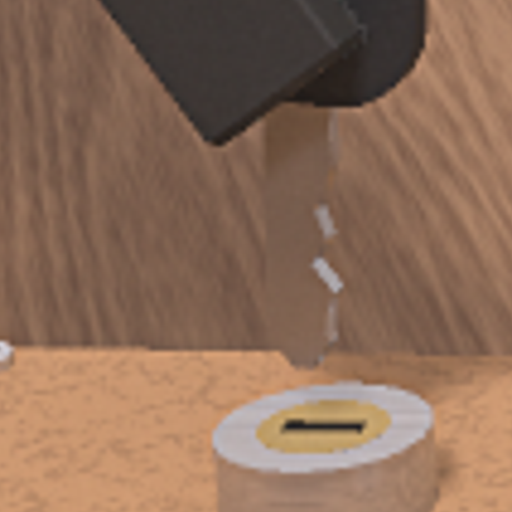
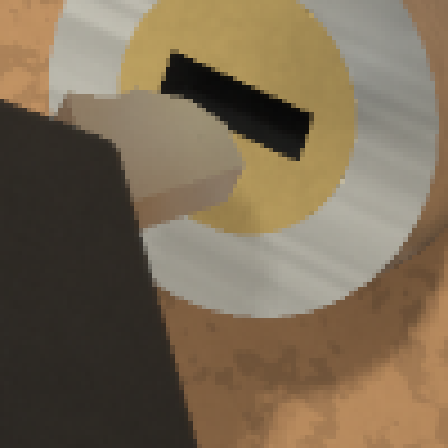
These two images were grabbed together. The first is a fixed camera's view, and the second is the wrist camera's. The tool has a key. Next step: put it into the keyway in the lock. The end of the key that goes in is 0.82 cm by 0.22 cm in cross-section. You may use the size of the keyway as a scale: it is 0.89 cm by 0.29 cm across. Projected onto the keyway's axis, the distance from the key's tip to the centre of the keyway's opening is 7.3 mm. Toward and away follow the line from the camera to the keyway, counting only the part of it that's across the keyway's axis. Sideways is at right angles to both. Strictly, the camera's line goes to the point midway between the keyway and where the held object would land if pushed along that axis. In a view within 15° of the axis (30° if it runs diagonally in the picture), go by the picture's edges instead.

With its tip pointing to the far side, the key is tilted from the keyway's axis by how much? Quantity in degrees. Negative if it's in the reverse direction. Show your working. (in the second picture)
If it were straight, the key would be seen about 26° from end-on
It's seen about 28° from end-on
Its tail end leans 28 - 26 = 2° to the far side, so its tip points to the near side
Answer: -2
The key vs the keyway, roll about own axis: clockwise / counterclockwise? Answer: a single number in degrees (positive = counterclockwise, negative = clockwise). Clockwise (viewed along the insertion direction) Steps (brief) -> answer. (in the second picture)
Across its tip, its midline runs from (181, 116) to (218, 143)
Matched to the keyway, that would run from (179, 120) to (219, 139)
So it's rolled about 9° clockwise
Answer: -9
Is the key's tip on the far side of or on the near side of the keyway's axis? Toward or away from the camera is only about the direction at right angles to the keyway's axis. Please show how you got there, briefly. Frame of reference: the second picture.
The second picture: tip at (199, 129), keyway at (234, 105)
The first picture: tip at (307, 363), keyway at (323, 426)
Let g be the gap along the axis, d the offset away from the second picture's camera, and s the offset downward in the second picture
s ≈ 0.5 mm
In the second picture it looks 2.2 mm out along the axis: 0.43 g + 0.9 d = 2.2
In the first picture it looks 6.7 mm out along the axis: 0.92 g + 0.16 d + 0.35 s = 6.7
Solving: g = 7.3 mm, d = -1.0 mm
Answer: near side
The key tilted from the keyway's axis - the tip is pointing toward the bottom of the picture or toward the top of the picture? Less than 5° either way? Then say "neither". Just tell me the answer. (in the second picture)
neither
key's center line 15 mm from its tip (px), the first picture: (304, 231)
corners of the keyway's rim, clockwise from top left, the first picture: (287, 420), (367, 422), (360, 433), (278, 431)
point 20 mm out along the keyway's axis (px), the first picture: (310, 250)
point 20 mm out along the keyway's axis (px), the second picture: (69, 169)
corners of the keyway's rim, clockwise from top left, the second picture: (172, 49), (314, 114), (298, 162), (157, 96)
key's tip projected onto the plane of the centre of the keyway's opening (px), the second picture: (254, 108)
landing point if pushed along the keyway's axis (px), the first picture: (312, 428)
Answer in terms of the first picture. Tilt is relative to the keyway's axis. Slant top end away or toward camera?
away
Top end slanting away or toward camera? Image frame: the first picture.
toward
